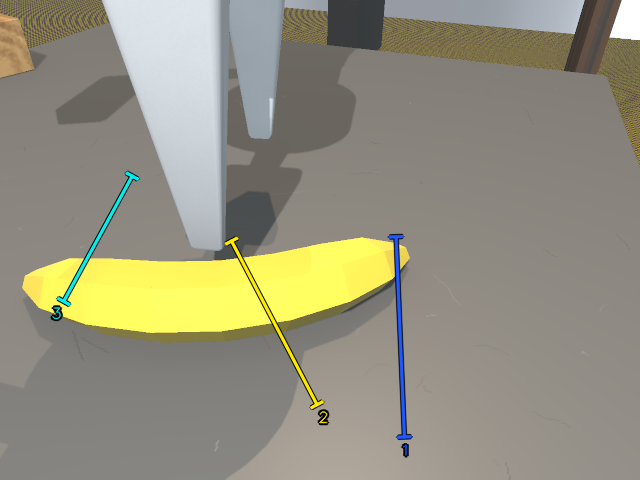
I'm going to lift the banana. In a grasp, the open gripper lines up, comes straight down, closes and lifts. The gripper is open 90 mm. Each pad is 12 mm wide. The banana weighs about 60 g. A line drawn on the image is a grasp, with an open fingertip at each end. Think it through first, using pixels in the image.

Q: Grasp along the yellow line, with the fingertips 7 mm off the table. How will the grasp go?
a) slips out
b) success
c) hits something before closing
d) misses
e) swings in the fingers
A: Open fingertips: (231, 241) and (317, 404)
Way in: clear.
The fingers overlap it by 18 mm from their tips.
Width at the pads: 30 mm
Once gripped, the pads press on it about 5° from head-on.
Weight: about 60 g
Center of mass: (223, 290), 18 mm horizontally from the middle of where it's gripped
The pads can hold that.
Answer: b
